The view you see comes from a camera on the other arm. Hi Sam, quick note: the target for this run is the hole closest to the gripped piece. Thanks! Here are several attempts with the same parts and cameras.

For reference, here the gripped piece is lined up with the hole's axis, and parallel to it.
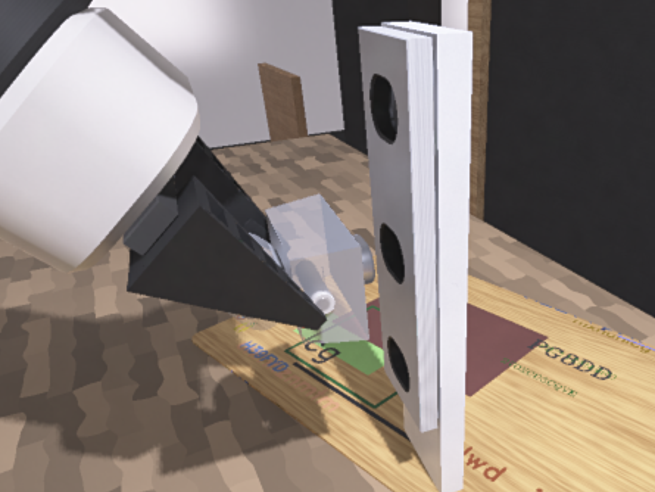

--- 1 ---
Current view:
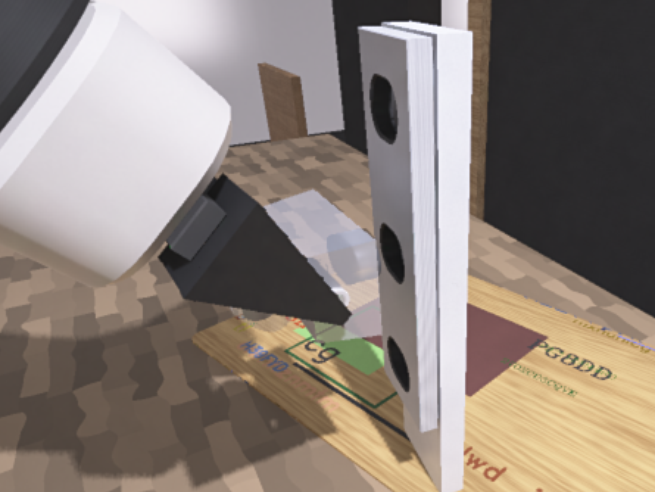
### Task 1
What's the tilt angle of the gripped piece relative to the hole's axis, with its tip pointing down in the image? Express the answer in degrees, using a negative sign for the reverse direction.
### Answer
-3
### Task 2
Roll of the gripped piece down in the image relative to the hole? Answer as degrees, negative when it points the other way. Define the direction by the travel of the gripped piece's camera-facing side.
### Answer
1
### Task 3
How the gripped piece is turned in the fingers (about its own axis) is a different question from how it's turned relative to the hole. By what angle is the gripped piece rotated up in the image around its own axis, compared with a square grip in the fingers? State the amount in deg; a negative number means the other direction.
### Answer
0
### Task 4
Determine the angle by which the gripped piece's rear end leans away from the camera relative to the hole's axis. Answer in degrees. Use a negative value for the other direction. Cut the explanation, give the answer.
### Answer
-7
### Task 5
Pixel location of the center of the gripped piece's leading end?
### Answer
(368, 252)
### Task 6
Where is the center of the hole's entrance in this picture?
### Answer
(391, 253)
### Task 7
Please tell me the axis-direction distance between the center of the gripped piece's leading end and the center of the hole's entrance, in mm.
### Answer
10.2 mm

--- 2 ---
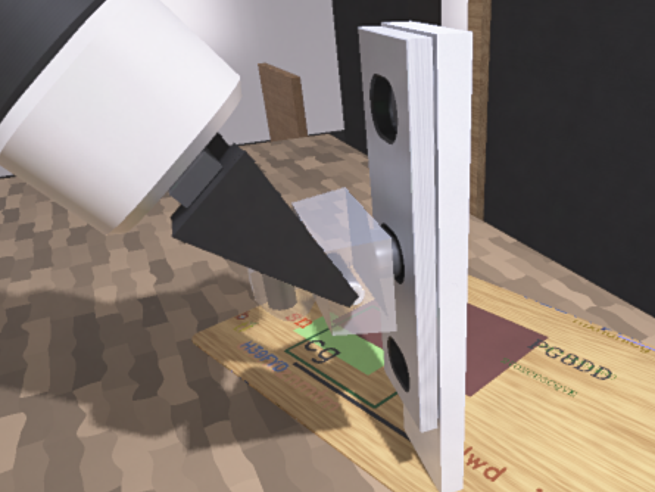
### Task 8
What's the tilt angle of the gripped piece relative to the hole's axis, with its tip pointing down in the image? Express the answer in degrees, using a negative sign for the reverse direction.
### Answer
0
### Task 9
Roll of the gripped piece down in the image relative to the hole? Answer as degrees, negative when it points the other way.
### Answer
0
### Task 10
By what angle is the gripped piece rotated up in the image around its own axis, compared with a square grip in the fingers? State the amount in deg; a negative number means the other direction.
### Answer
-8
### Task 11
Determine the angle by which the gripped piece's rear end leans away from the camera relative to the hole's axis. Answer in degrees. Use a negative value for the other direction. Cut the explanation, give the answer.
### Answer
0
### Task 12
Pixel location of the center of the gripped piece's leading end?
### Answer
(391, 251)
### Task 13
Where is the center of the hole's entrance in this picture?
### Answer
(391, 253)
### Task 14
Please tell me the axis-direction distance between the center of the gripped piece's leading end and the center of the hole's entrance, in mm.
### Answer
0.2 mm
